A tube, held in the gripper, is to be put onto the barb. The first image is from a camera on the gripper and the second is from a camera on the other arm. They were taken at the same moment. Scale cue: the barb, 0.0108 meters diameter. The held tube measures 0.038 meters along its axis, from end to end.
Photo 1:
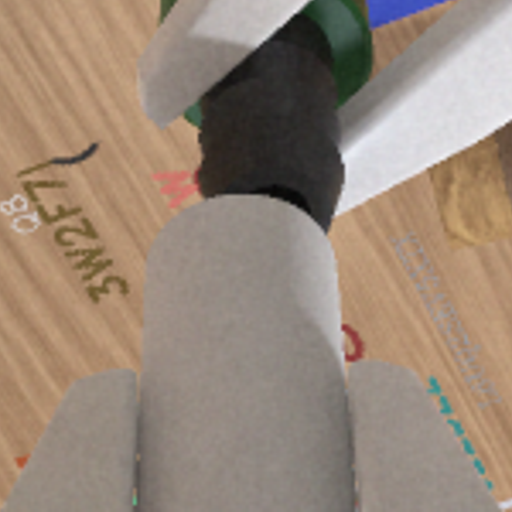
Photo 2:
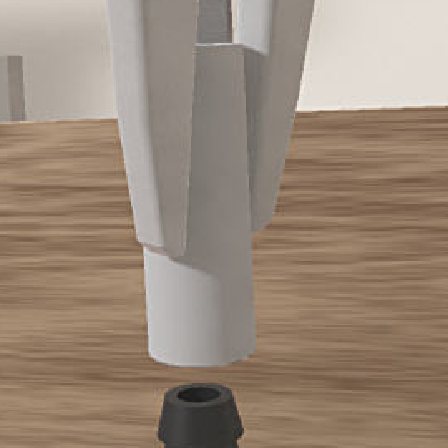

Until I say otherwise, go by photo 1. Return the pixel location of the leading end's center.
(240, 270)
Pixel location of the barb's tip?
(273, 216)
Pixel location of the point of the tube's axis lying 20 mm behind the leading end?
(245, 476)
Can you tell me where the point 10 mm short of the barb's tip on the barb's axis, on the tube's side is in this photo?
(278, 307)
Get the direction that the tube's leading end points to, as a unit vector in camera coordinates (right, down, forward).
[-0.04, -0.39, 0.92]
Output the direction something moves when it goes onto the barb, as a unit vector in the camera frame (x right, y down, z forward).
[-0.04, -0.39, 0.92]
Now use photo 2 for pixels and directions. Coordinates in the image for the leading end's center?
(202, 351)
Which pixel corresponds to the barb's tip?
(198, 394)
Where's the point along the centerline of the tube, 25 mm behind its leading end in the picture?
(193, 154)
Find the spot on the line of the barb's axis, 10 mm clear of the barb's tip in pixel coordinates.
(194, 315)
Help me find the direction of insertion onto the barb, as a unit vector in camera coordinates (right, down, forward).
[0.05, 0.99, 0.09]
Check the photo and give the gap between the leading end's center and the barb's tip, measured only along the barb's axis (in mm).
5 mm
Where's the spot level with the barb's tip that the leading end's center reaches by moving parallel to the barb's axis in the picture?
(204, 387)
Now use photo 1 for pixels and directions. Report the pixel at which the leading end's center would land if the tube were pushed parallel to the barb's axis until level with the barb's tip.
(239, 229)
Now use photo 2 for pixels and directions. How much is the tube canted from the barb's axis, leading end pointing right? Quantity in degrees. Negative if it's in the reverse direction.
0
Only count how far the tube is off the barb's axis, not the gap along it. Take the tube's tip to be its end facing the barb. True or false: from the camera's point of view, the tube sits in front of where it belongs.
False
